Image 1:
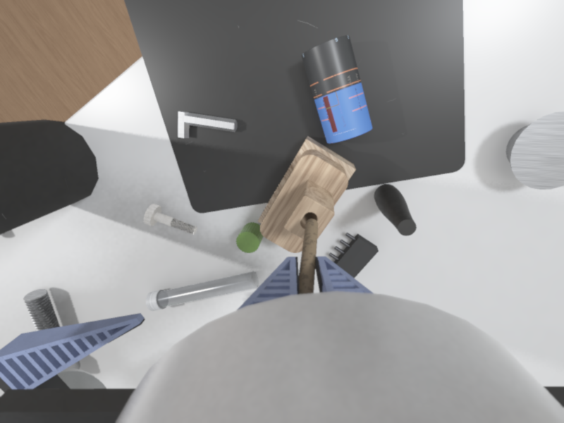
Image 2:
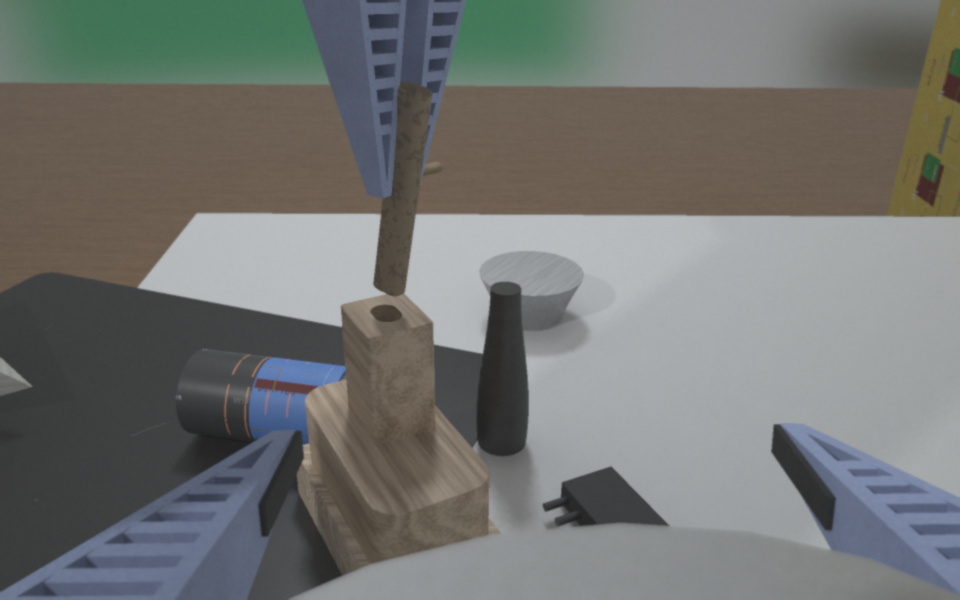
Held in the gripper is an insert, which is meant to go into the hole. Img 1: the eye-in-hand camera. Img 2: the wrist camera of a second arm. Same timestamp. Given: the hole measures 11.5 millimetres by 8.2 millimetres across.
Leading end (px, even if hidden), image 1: (311, 225)
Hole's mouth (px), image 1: (308, 221)
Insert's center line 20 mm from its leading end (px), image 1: (309, 248)
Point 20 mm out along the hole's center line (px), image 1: (307, 235)
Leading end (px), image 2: (389, 288)
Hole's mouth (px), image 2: (386, 313)
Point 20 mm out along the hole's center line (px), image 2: (383, 251)
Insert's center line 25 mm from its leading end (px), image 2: (398, 214)
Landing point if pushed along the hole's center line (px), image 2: (390, 310)
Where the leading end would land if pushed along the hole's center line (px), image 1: (312, 221)
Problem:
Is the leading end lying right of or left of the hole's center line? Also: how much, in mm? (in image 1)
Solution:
2.0 mm right
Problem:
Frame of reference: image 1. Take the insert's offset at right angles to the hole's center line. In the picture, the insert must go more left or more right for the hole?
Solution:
More left
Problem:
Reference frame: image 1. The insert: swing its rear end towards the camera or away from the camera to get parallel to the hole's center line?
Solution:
Towards
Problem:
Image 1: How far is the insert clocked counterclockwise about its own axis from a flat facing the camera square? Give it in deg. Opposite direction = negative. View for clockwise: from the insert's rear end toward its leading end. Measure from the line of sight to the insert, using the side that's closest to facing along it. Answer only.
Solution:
5
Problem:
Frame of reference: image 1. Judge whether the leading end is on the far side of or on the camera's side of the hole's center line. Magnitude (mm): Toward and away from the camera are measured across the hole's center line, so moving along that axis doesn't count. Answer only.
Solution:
0.2 mm to the camera's side
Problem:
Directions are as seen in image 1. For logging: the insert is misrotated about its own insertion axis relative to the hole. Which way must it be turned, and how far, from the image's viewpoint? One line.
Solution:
clockwise 31 degrees
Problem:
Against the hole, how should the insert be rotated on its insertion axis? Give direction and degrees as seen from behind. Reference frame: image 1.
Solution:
Clockwise 31°
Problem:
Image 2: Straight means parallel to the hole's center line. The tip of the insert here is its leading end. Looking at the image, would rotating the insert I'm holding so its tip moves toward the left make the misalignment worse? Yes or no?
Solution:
Yes
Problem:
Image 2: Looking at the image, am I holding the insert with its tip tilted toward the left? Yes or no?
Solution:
Yes
